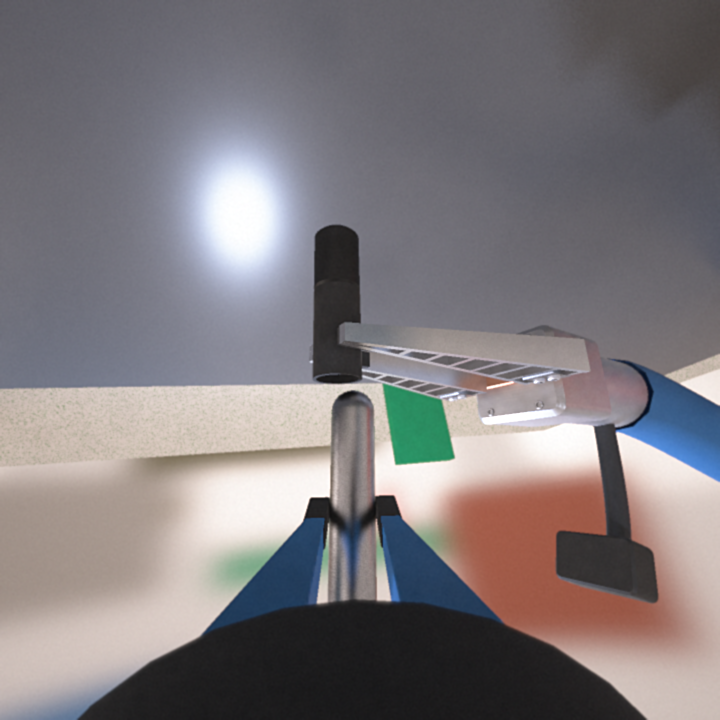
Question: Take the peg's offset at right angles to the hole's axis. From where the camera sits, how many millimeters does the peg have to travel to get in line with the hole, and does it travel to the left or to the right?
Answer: 6.9 mm, to the left
